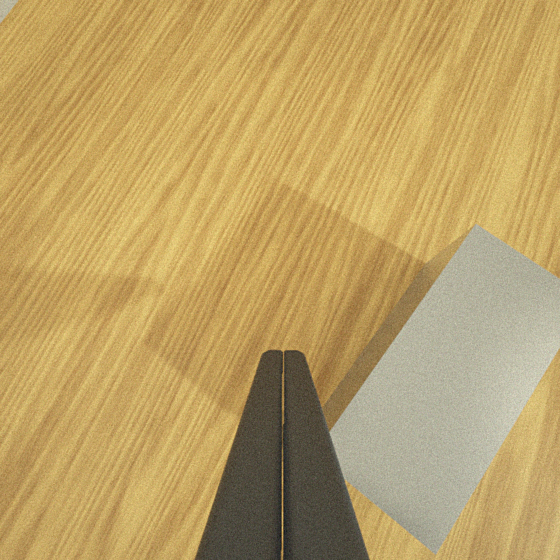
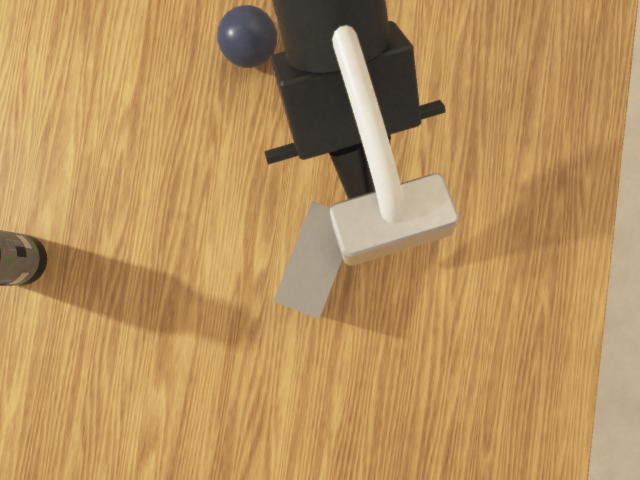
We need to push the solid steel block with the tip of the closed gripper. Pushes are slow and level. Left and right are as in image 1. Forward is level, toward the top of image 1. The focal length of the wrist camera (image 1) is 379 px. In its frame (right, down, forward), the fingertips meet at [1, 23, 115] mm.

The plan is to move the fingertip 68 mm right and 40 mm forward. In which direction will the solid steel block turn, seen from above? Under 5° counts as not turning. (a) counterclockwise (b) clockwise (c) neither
b

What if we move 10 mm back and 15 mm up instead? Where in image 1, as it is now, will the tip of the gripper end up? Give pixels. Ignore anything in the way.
[283, 390]
